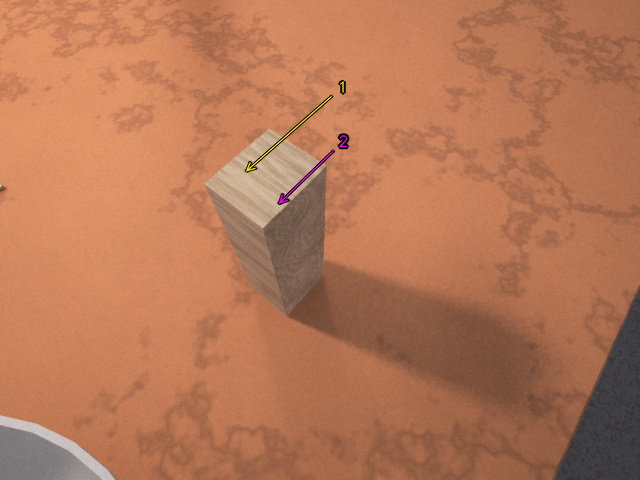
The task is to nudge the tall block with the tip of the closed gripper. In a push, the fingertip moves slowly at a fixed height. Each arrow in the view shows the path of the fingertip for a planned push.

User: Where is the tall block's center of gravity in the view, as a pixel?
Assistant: (279, 241)
